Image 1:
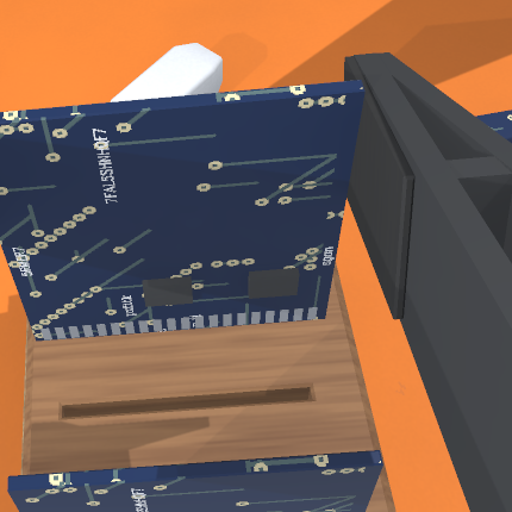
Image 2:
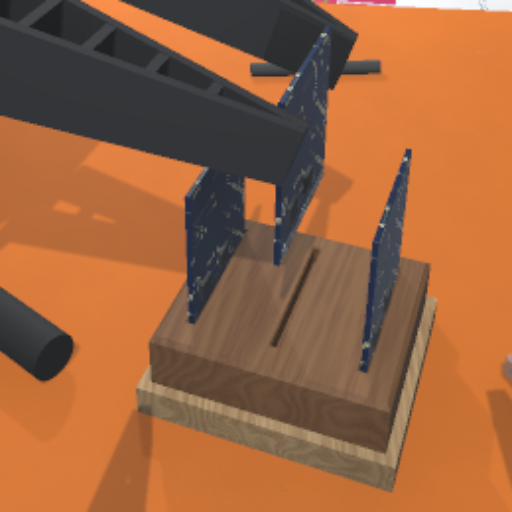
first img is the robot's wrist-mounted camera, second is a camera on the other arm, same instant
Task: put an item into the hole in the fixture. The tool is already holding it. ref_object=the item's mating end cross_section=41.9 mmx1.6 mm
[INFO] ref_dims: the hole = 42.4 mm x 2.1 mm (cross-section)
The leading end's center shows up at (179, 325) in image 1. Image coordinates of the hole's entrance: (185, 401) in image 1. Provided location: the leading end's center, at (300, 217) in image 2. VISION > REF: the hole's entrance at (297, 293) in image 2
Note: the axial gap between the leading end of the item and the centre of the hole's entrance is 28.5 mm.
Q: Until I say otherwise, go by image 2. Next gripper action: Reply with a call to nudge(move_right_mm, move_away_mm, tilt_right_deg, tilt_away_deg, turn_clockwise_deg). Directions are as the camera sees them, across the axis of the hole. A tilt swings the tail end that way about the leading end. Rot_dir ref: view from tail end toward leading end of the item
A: nudge(0.2, 0.0, 0, 0, 0)
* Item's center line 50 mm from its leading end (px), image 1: (158, 105)
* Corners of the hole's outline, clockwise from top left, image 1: (61, 404), (310, 385), (312, 398), (61, 416)
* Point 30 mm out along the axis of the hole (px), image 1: (178, 319)
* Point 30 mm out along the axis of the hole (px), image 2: (301, 213)
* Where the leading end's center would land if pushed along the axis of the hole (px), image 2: (296, 293)
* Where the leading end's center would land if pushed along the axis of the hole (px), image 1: (185, 402)
